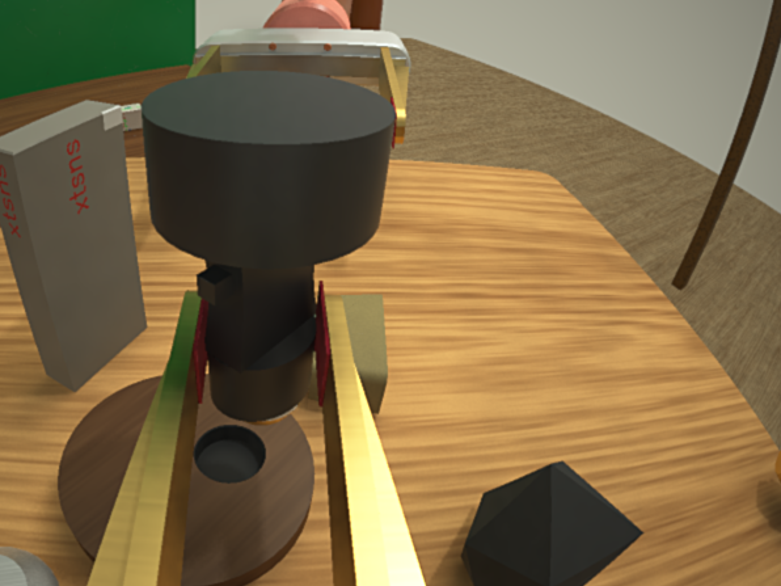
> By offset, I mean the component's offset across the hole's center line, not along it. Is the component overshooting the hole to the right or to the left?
right
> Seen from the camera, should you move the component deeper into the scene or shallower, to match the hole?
Deeper
